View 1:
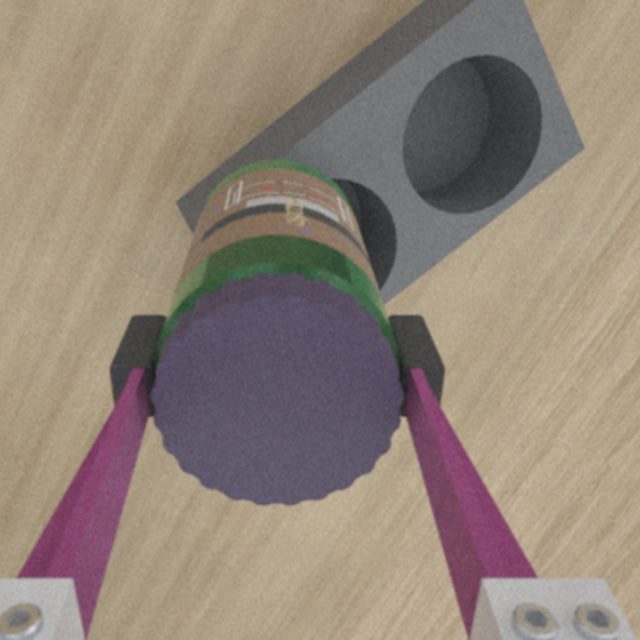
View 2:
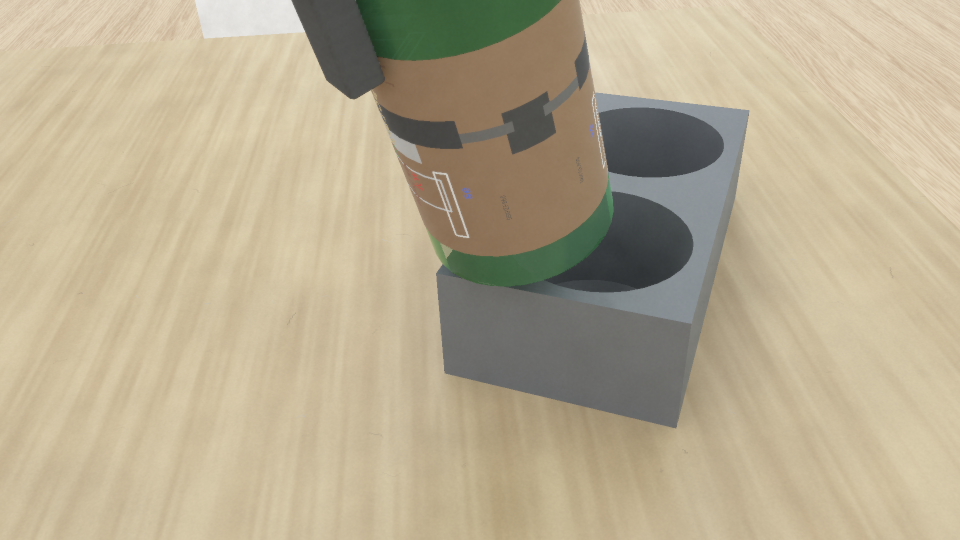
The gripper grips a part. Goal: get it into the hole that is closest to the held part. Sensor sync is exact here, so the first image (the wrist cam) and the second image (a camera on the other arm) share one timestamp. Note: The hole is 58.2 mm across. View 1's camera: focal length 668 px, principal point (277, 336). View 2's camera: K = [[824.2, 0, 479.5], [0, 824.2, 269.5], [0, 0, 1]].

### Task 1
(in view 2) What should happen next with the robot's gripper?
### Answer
Tilt the part's back end 11 degrees right and 11 degrees away from the camera, pivoting on its leading end. Move the part 24 mm right and 5 mm away from the camera. Then slide it straight in.
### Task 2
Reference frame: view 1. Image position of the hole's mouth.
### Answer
(326, 254)
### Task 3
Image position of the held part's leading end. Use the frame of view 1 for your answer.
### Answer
(277, 237)
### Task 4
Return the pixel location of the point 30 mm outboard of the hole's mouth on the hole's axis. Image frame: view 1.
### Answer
(355, 282)
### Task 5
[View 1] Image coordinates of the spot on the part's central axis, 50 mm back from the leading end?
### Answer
(277, 295)
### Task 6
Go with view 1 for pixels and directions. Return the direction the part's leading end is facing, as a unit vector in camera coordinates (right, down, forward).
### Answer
[0.00, -0.47, 0.88]
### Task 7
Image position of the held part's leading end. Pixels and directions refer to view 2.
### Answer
(522, 221)
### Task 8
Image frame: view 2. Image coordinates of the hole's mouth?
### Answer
(599, 236)
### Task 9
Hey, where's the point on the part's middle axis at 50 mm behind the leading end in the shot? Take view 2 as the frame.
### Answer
(484, 87)
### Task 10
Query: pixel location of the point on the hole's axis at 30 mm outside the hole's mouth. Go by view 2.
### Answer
(603, 151)
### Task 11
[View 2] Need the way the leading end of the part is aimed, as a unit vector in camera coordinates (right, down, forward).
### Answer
[0.24, 0.67, 0.70]
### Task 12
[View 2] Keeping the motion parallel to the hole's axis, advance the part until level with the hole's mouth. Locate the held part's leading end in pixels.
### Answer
(522, 244)
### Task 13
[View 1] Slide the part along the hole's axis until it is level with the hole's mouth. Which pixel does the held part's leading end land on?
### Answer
(271, 231)
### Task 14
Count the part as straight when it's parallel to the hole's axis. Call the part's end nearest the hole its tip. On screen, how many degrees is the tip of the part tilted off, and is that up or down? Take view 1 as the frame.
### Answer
2°, up
